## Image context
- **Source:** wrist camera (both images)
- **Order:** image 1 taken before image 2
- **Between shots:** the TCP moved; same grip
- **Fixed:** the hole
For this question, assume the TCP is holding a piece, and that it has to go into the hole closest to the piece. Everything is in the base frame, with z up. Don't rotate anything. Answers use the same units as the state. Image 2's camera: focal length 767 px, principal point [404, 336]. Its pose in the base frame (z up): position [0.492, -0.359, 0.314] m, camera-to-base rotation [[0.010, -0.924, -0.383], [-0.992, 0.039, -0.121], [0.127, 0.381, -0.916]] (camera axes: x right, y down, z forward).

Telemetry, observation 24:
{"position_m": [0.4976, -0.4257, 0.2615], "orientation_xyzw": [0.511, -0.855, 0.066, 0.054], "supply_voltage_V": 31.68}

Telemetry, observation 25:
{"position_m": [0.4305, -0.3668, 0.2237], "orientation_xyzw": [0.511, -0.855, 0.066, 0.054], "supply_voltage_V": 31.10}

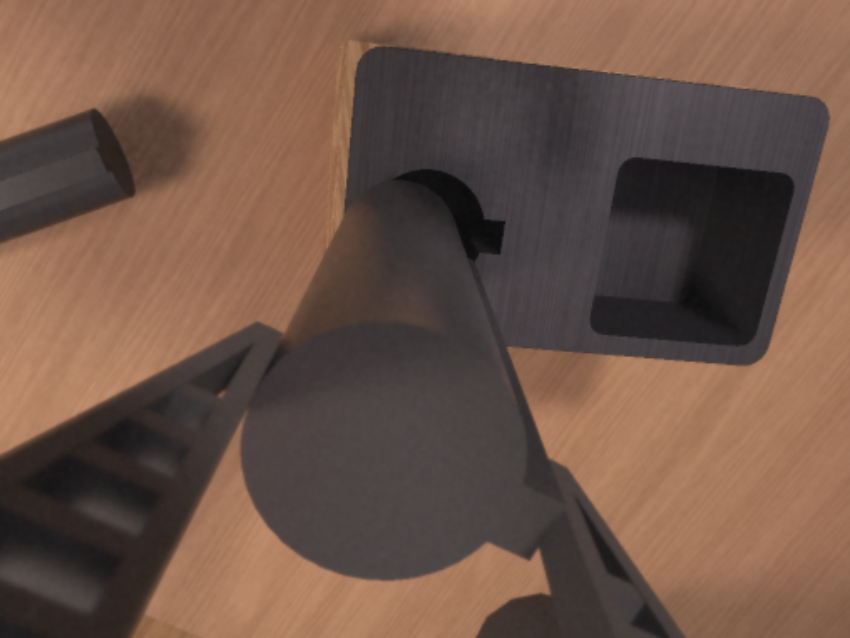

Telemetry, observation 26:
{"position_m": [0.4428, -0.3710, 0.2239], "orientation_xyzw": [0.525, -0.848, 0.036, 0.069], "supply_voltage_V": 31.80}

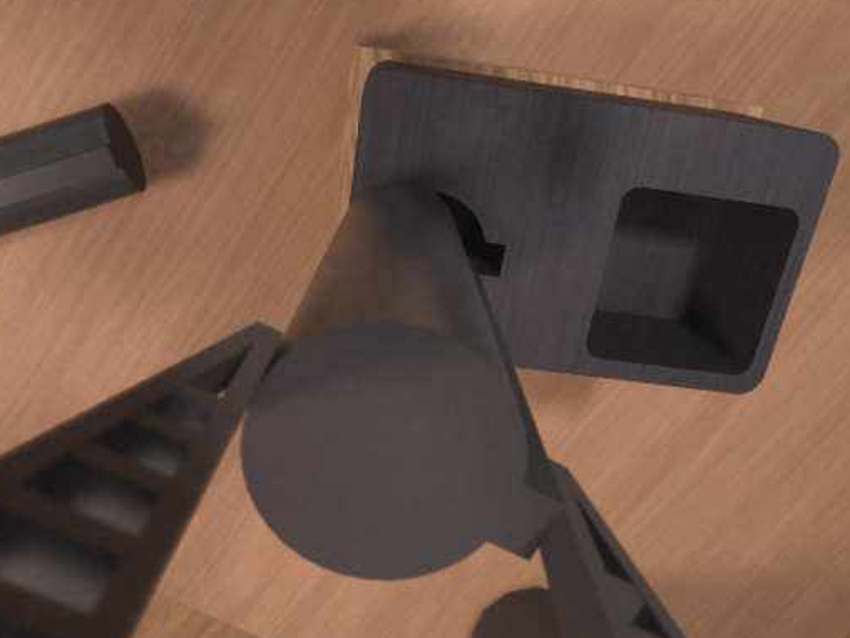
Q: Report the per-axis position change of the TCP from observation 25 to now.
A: [0.0123, -0.0042, 0.0002]
